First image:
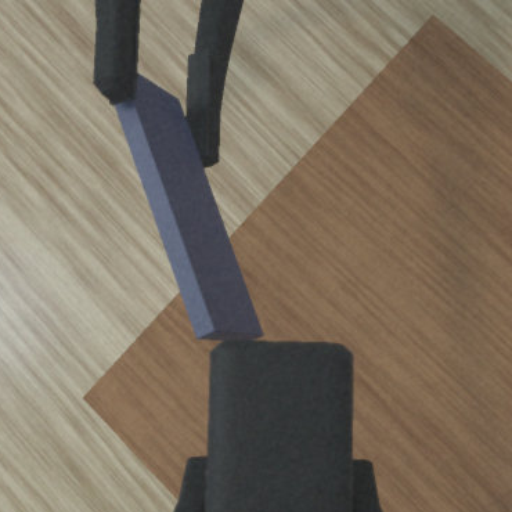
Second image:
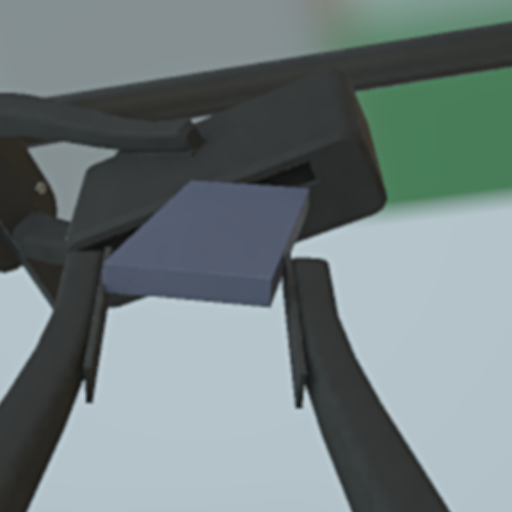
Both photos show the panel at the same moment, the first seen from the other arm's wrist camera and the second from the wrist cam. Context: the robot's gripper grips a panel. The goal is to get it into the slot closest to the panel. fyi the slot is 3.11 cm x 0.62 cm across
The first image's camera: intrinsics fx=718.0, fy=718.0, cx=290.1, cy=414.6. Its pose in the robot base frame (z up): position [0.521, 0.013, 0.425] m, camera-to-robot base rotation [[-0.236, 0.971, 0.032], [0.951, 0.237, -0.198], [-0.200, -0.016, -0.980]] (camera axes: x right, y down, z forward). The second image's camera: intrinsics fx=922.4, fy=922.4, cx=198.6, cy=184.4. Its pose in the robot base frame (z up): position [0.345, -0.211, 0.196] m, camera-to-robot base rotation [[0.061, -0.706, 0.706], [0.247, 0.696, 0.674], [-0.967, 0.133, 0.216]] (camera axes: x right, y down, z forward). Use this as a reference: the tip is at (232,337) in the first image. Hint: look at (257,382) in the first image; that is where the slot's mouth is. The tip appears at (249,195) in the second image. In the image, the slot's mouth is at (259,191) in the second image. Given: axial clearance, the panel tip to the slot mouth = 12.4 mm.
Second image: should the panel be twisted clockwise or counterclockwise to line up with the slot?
counterclockwise
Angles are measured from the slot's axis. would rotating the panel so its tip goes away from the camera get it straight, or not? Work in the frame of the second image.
no
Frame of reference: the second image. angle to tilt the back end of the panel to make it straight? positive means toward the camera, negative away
-19°
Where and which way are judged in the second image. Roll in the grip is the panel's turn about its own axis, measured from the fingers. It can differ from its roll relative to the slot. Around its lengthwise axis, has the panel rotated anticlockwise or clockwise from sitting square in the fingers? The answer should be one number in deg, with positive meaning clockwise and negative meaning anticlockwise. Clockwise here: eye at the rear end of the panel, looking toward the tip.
0
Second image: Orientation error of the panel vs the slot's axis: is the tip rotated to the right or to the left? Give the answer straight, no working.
right
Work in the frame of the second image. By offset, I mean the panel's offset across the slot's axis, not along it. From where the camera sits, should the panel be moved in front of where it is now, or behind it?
behind
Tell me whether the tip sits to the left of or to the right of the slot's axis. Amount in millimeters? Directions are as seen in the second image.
left, 3 mm
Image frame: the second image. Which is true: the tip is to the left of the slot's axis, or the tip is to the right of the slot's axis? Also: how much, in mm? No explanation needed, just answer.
left, 3 mm
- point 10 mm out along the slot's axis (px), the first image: (258,346)
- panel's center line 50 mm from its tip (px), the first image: (173,171)
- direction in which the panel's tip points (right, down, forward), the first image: [0.34, 0.94, -0.07]
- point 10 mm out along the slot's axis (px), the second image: (260,211)
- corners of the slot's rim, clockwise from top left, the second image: (202,202), (308,162), (317,180), (212,220)
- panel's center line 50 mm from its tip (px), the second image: (213,246)
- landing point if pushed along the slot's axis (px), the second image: (248,171)
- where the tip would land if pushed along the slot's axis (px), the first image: (231,382)
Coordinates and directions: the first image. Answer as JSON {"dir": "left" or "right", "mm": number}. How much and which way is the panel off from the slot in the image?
{"dir": "left", "mm": 7}
